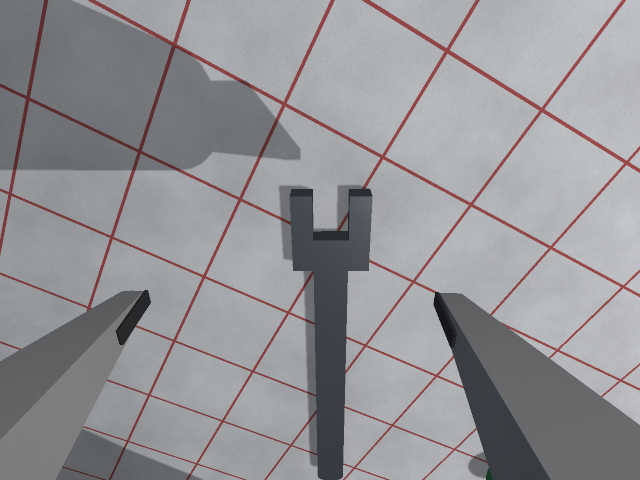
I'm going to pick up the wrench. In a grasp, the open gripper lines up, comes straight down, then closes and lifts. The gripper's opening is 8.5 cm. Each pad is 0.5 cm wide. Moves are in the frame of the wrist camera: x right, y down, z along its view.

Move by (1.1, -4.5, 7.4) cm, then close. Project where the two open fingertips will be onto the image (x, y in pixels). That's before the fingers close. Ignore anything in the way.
(237, 180) and (413, 181)

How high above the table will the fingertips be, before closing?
0.5 cm

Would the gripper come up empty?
Yes.

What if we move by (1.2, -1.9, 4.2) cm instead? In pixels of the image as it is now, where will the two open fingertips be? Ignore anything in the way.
(223, 235) and (434, 236)

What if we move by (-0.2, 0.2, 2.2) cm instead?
(170, 294) and (410, 296)

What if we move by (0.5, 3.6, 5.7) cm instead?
(215, 359) and (409, 361)

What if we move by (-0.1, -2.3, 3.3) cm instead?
(184, 223) and (407, 224)

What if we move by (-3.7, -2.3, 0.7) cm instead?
(43, 219) and (311, 220)

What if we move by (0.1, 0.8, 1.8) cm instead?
(174, 311) and (421, 313)

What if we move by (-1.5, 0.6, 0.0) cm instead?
(100, 315) and (383, 318)
